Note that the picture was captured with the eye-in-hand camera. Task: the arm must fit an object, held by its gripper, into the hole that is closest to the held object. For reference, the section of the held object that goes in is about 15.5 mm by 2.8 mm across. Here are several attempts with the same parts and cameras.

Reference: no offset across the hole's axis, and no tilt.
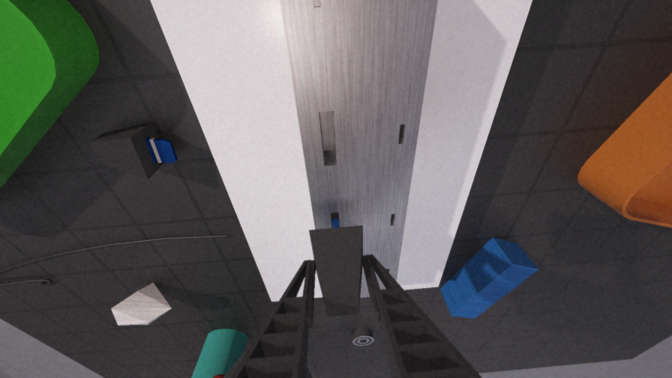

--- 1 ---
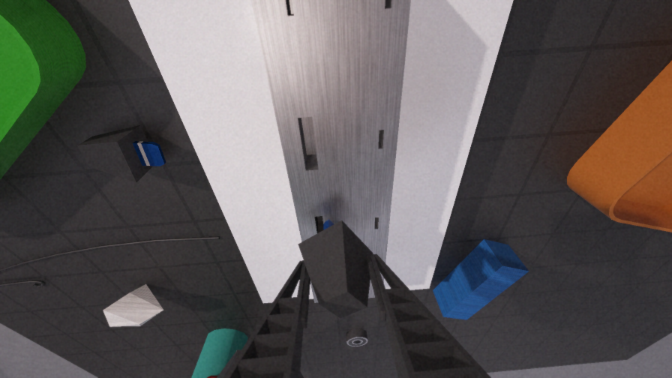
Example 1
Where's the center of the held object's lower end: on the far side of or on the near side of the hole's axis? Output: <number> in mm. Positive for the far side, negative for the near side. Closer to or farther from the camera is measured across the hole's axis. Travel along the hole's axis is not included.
-2.1
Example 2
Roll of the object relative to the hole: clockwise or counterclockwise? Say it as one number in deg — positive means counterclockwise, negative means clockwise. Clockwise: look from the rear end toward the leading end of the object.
30
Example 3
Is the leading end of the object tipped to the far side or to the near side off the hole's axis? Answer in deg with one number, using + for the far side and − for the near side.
0
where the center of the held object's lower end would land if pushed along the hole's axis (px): (334, 224)
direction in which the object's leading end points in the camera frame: [-0.09, -0.60, 0.79]

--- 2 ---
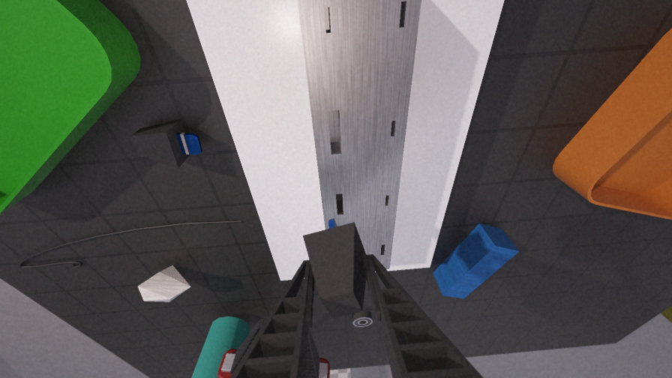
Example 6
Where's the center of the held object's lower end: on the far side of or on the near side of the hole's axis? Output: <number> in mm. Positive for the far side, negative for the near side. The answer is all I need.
-9.2
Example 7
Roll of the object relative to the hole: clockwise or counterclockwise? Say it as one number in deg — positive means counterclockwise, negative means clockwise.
13
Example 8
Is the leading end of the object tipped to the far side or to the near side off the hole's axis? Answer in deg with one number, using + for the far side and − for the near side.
0
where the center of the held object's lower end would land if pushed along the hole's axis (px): (332, 193)
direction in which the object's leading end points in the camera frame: [-0.06, -0.60, 0.80]

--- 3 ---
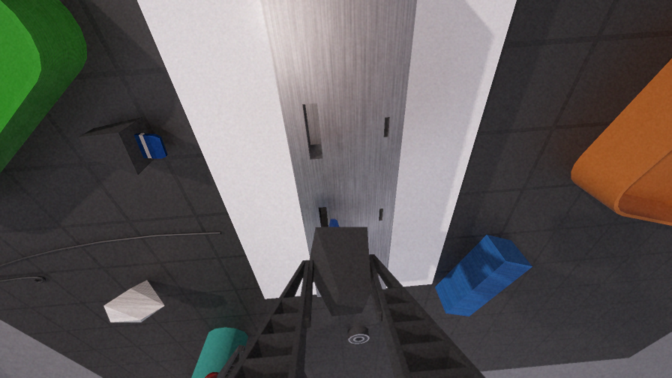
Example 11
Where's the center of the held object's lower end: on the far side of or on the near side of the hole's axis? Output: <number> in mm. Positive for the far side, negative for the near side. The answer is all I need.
2.7
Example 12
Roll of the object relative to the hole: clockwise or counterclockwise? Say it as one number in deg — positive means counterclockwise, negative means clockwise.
-15
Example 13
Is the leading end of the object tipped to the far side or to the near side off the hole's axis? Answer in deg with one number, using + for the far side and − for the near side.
1
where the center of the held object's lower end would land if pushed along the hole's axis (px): (330, 223)
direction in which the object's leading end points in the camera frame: [-0.21, -0.58, 0.79]

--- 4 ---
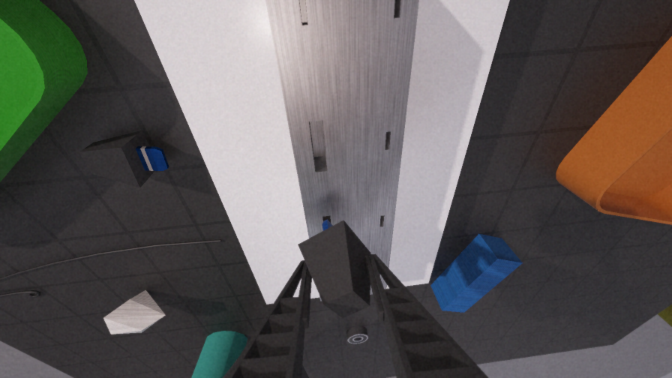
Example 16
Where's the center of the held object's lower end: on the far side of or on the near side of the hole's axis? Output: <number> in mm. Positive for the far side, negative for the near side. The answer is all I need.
-4.5
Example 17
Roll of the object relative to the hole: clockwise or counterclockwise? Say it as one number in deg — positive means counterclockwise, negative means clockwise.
27
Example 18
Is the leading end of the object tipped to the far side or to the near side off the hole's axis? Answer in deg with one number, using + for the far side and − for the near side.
0
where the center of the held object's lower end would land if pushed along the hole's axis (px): (331, 221)
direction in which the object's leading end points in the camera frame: [-0.16, -0.59, 0.79]

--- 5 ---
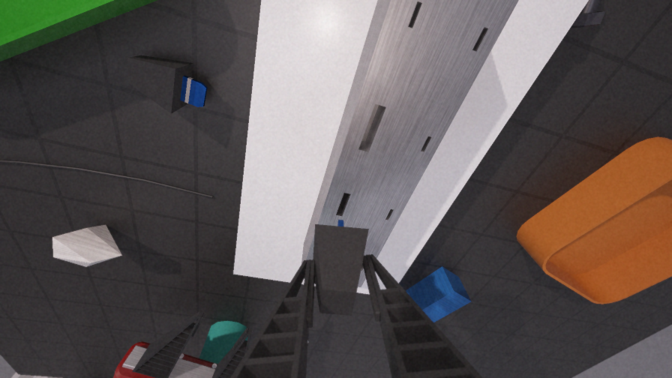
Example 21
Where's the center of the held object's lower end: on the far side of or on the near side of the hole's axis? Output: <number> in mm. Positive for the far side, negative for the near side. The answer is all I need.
-0.9
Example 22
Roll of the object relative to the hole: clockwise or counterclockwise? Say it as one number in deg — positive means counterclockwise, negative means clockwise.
11
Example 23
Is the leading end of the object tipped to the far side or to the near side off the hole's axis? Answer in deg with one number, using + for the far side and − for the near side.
1
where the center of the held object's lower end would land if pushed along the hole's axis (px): (337, 204)
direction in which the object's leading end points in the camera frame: [0.03, -0.54, 0.84]
